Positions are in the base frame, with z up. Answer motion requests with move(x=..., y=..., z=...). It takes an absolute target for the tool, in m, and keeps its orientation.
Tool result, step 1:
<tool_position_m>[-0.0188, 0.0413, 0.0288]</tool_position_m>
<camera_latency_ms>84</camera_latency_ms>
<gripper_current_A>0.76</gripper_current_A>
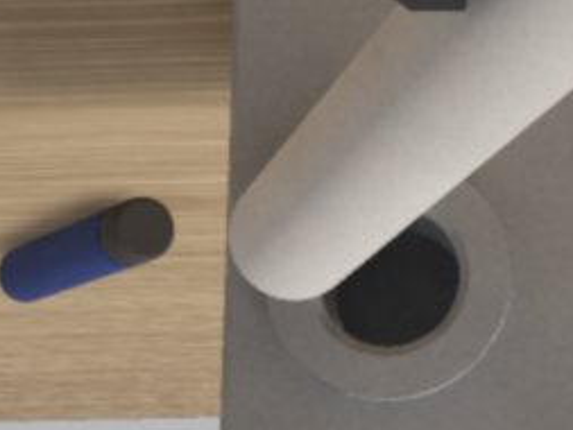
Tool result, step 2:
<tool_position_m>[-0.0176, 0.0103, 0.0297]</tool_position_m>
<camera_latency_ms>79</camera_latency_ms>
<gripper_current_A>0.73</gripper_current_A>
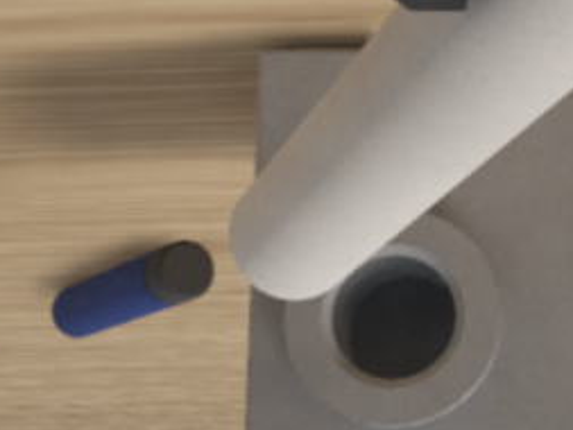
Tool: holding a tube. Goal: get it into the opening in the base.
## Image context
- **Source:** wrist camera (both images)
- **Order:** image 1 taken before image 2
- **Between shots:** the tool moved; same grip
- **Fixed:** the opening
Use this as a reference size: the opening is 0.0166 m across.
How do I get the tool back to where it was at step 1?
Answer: move(x=-0.0188, y=0.0413, z=0.0288)
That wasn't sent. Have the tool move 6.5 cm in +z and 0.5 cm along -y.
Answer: move(x=-0.0176, y=0.0053, z=0.0947)
